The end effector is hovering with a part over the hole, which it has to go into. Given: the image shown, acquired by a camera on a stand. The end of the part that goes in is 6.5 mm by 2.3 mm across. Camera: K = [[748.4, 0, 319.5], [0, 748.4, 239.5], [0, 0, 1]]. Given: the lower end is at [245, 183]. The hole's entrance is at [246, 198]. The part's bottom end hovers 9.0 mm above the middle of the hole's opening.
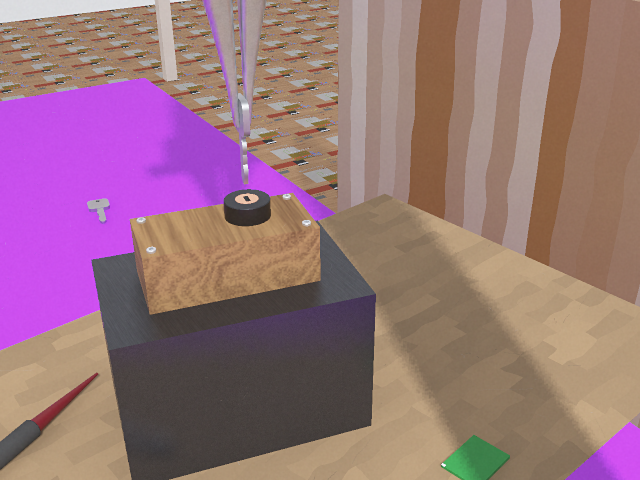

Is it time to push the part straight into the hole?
Yes. It's lined up and straight, so slide it straight in.
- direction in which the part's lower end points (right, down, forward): [0.01, 0.88, 0.48]
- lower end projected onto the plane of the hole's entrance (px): [246, 198]
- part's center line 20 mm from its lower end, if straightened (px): [243, 148]
